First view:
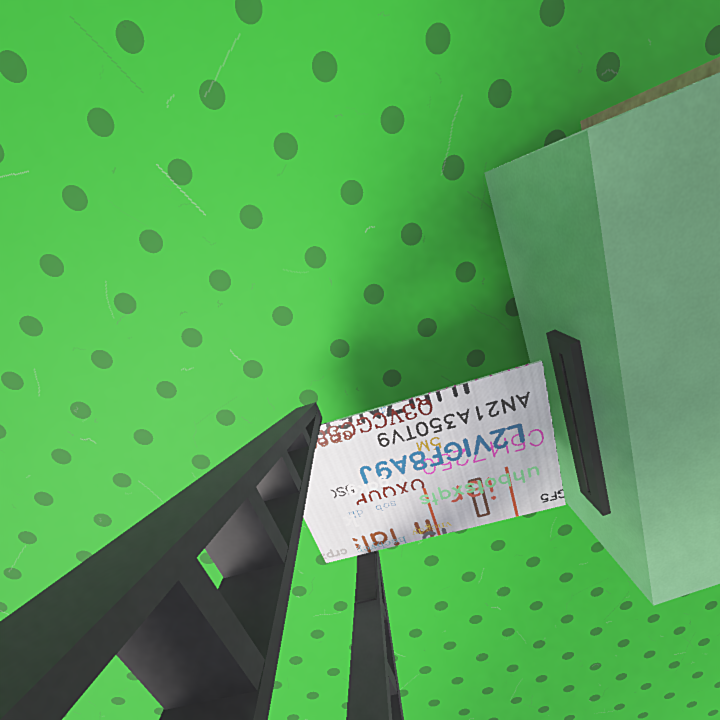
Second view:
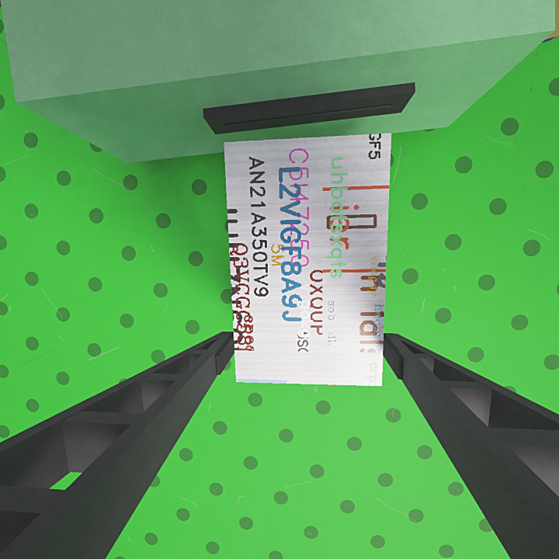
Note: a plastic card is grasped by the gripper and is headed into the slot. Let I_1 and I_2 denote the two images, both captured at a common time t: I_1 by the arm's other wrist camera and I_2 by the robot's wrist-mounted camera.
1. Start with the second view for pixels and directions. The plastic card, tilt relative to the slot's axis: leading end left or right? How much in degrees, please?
4° right
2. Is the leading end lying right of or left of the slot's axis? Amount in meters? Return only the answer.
0.0008 m left
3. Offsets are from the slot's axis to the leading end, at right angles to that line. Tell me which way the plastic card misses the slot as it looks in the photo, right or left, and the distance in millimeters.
Left, 0.8 millimeters
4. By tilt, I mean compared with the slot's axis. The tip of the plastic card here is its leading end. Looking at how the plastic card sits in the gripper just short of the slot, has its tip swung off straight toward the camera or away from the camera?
Its tip has swung 4° toward the camera.
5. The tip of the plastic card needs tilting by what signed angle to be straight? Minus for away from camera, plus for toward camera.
-4°
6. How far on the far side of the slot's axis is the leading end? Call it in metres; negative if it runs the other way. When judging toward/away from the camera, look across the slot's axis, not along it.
-0.0012
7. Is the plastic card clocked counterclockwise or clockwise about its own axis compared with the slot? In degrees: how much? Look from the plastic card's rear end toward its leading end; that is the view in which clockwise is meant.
1° counterclockwise
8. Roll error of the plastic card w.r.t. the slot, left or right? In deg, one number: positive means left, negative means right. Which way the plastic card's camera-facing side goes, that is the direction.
1
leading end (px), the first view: (554, 438)
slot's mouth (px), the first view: (575, 429)
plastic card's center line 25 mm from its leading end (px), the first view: (475, 458)
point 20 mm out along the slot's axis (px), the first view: (515, 452)
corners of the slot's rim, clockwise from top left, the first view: (559, 356), (562, 358), (589, 491), (587, 489)
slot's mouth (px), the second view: (306, 115)
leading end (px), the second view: (305, 137)
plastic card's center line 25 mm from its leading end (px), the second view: (305, 216)
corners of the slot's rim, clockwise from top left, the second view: (227, 123), (388, 104), (387, 106), (228, 125)
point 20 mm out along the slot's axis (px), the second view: (310, 177)
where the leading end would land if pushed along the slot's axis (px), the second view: (303, 113)
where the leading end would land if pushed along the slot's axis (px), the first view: (577, 429)
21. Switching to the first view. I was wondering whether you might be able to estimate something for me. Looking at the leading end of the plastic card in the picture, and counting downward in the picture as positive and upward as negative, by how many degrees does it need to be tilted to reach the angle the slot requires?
-5°
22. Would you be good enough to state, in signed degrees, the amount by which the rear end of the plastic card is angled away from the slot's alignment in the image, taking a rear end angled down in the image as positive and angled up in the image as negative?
-5°
